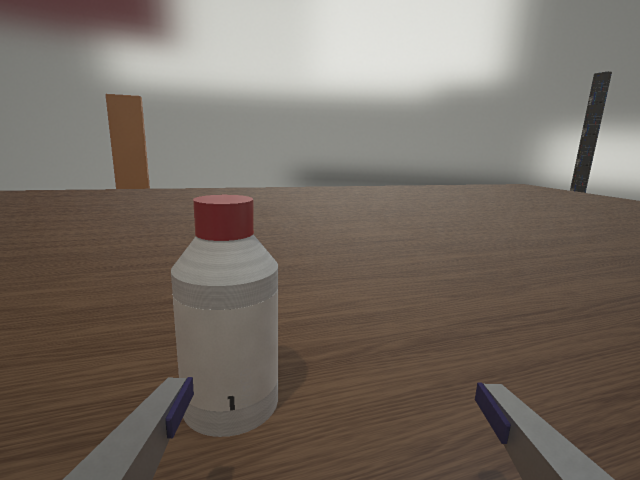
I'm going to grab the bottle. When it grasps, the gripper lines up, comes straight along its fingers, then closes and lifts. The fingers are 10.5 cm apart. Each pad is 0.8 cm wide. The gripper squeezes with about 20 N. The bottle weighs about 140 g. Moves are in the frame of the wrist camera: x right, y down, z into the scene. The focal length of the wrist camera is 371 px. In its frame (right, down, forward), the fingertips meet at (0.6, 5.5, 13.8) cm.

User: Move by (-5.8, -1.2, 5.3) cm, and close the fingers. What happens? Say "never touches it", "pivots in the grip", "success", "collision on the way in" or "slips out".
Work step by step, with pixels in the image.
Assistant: Open fingertips: (115, 321) and (320, 326)
Their height above the table: 5.0 cm
Way in: clear.
The fingers overlap it by 2.1 cm from their tips.
Width at the pads: 5.0 cm
Once gripped, the pads press on it about 15° from head-on.
Weight: about 140 g
Center of mass: (228, 323)
The pads can hold that.
Answer: success

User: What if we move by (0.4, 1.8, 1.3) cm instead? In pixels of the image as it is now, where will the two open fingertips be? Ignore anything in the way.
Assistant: (214, 417) and (472, 421)

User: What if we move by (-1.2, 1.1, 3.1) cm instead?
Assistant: (189, 382) and (420, 386)
